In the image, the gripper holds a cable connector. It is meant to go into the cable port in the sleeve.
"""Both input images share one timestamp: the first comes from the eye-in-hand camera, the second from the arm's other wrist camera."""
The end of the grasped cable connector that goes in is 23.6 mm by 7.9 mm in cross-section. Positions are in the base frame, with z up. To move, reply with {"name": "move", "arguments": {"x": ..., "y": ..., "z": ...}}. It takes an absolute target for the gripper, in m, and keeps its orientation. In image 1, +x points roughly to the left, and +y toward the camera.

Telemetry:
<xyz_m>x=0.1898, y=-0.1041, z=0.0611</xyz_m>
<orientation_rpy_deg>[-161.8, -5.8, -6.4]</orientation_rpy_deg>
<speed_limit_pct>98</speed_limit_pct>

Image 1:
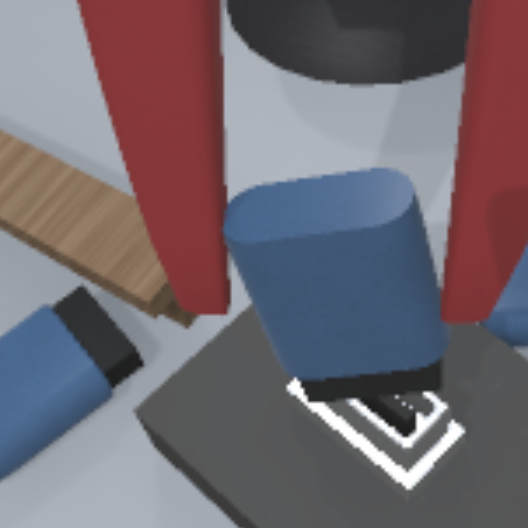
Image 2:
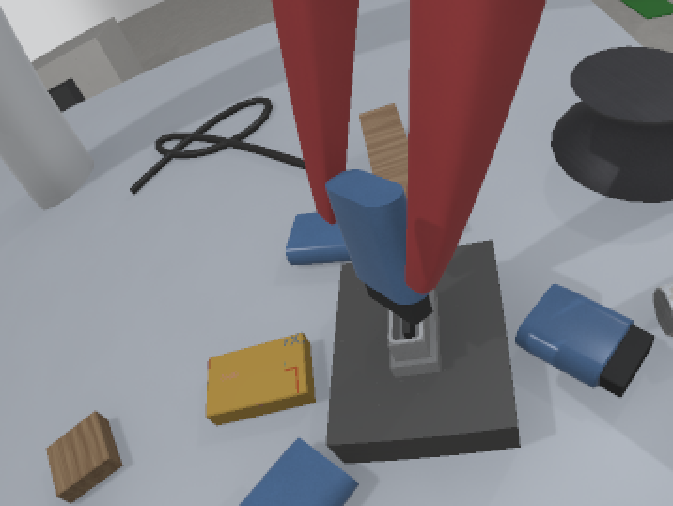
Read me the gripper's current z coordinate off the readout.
0.0611

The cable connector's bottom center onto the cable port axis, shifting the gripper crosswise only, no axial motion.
{"name": "move", "arguments": {"x": 0.1905, "y": -0.1060, "z": 0.0611}}
